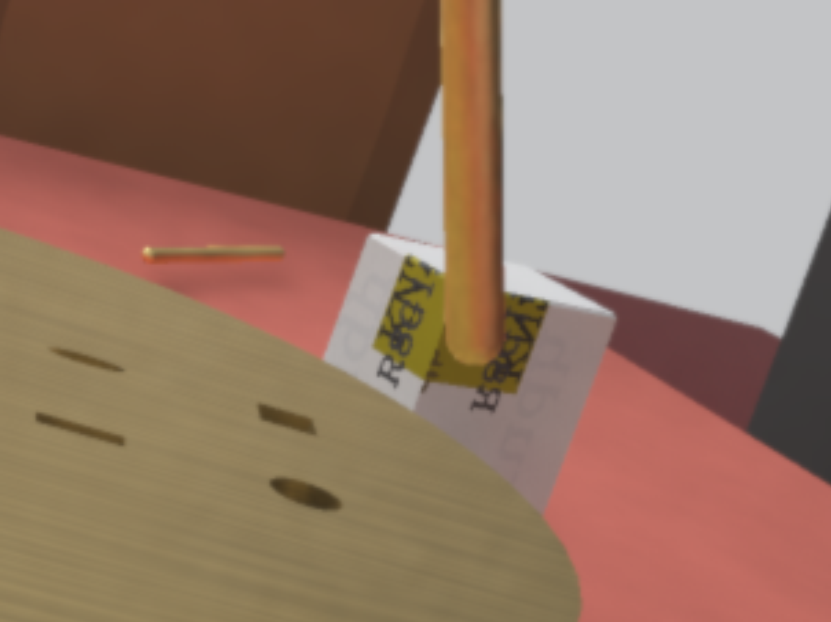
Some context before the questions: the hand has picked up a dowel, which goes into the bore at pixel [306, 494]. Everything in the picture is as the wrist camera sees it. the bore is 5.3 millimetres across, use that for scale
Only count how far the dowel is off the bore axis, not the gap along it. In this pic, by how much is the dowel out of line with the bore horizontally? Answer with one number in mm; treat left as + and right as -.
-7.8 mm
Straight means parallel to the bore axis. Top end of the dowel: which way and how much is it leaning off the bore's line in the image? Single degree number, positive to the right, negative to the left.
-20°
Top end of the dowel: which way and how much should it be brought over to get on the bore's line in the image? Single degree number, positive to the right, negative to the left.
20°
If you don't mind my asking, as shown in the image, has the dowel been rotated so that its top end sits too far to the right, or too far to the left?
Its top end sits 20° too far to the left.
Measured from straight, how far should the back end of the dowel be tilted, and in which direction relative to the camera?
9°, away from the camera
